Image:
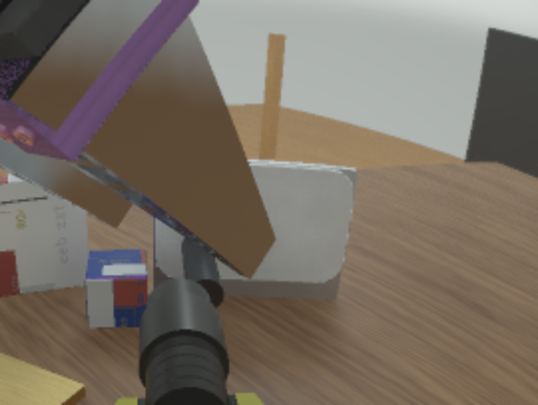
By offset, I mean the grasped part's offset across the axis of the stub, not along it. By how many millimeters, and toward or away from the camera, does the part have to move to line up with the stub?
8.7 mm away from the camera.
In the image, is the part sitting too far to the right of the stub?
No
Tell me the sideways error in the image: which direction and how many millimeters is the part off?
Left, 9.9 mm
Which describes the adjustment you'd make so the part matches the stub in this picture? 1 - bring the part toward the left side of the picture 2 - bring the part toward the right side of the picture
2
